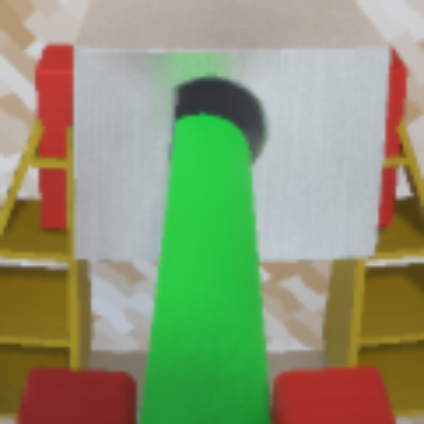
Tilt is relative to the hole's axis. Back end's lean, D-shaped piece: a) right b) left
b

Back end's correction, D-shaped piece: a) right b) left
a

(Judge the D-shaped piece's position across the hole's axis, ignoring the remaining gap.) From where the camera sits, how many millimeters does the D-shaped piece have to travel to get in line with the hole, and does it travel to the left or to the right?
1 mm, to the right

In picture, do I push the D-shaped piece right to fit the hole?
Yes

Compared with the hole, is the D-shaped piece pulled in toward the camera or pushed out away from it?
Pushed out

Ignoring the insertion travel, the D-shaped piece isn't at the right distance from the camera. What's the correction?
Bring it closer to the camera.

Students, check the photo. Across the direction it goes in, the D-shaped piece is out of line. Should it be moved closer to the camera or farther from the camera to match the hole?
Closer
